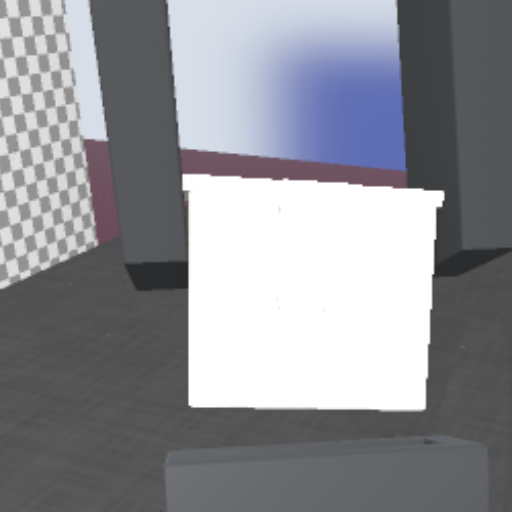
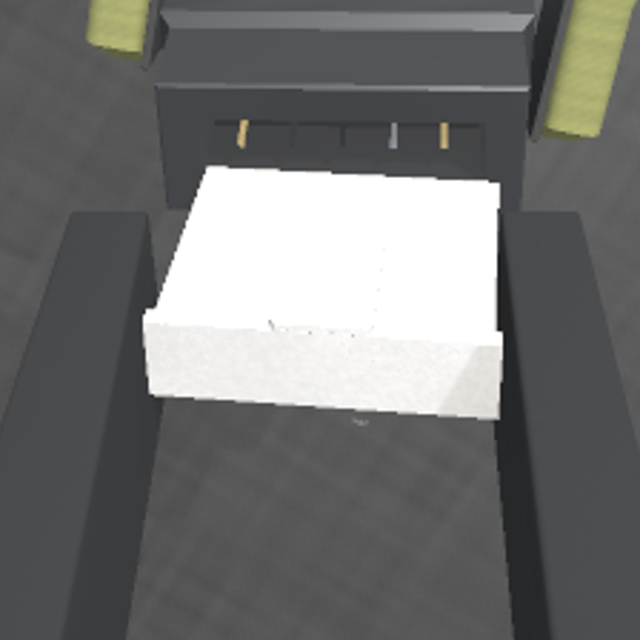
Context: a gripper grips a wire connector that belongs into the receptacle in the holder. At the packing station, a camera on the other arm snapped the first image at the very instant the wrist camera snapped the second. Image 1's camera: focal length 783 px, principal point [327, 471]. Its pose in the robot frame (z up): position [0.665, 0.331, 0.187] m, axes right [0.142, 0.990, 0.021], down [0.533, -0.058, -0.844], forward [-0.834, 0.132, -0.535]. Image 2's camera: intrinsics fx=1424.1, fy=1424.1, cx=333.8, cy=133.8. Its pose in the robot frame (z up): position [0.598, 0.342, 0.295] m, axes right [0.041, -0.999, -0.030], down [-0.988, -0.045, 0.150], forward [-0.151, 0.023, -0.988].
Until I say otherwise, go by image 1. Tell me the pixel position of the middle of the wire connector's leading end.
[305, 405]
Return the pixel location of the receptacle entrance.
[319, 447]
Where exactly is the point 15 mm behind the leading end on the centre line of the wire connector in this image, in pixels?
[308, 299]
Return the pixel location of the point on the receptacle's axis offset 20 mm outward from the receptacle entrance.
[313, 303]
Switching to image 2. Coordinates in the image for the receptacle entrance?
[341, 152]
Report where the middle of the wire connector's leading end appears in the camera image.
[351, 205]
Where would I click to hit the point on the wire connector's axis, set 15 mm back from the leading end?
[337, 281]
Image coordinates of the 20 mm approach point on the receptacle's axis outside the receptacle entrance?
[334, 261]
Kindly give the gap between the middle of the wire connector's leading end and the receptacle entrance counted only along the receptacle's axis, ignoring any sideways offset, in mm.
5.8
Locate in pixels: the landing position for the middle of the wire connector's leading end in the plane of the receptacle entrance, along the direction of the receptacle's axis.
[353, 175]
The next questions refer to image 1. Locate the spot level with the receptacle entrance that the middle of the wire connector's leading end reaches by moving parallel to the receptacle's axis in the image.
[307, 446]
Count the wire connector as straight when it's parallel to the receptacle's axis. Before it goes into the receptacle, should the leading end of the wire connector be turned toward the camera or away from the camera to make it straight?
toward
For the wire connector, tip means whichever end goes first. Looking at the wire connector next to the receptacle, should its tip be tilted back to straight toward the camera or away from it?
Its tip should be tilted back toward the camera.
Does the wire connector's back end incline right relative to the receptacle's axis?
yes
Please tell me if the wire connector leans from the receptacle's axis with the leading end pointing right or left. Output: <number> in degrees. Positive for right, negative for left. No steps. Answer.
-4.4
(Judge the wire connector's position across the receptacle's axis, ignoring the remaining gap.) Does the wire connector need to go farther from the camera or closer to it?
Closer to the camera, by 3.0 mm.
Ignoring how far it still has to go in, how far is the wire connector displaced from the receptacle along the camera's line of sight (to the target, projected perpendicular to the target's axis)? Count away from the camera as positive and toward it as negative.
+3.0 mm
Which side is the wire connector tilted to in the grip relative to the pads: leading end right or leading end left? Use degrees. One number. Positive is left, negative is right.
+5.0
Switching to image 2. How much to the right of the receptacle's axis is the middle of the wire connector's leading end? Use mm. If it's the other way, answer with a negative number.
+1.5
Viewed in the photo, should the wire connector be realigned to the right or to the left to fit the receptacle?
Left
